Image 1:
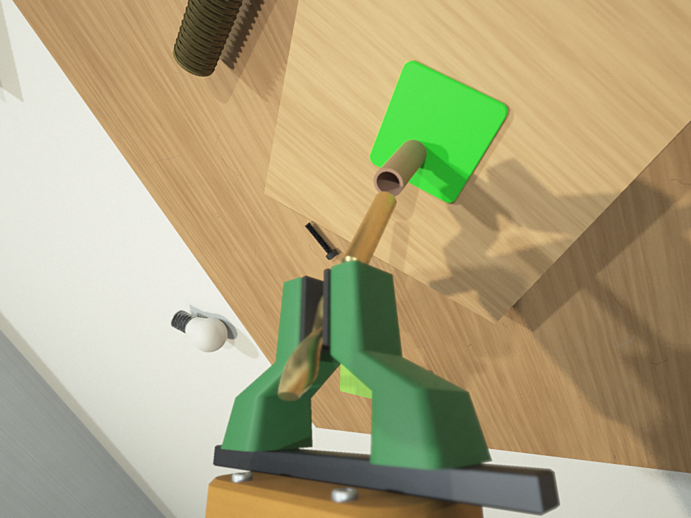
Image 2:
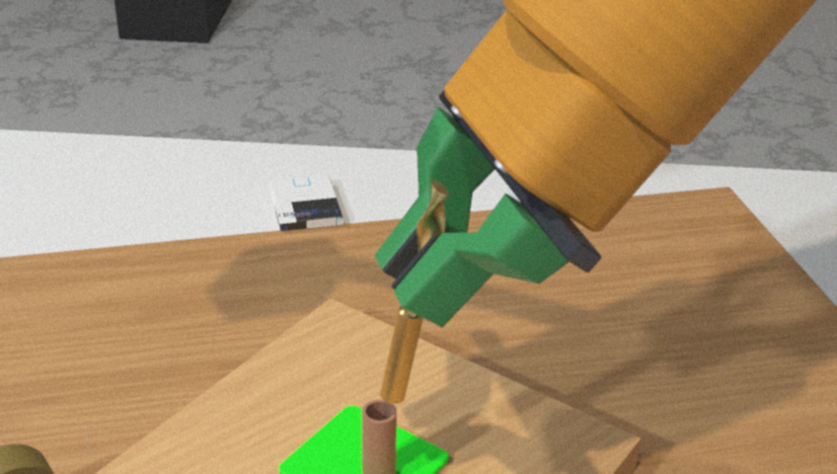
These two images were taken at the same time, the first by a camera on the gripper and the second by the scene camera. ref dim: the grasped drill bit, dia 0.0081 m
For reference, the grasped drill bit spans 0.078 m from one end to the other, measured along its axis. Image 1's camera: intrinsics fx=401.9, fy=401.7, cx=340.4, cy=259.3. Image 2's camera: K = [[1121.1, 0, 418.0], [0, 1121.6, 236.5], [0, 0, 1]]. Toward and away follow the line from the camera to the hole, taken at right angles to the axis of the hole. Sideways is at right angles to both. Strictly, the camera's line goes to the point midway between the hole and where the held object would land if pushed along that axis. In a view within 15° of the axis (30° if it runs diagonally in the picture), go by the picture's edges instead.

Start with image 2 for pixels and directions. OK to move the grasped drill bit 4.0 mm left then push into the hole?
Not yet. Tilt the grasped drill bit's rear end 9° left, pivoting on its leading end. Then make that move, and guide it straight in.
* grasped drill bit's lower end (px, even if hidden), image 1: [386, 199]
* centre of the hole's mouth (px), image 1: [388, 183]
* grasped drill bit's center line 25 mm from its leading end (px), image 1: [363, 246]
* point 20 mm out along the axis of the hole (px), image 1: [366, 208]
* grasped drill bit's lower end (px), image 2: [391, 397]
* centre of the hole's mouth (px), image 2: [379, 411]
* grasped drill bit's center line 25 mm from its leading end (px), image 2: [406, 335]
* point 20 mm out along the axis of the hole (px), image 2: [379, 362]
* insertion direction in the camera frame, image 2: [-0.02, 0.84, 0.54]
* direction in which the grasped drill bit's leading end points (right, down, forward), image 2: [-0.19, 0.84, 0.51]
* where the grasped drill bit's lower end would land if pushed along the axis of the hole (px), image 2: [391, 410]
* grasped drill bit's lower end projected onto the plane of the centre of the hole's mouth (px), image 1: [391, 193]
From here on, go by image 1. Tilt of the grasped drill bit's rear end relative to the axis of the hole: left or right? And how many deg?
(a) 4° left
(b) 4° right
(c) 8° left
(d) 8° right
d
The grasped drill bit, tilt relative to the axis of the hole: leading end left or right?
left
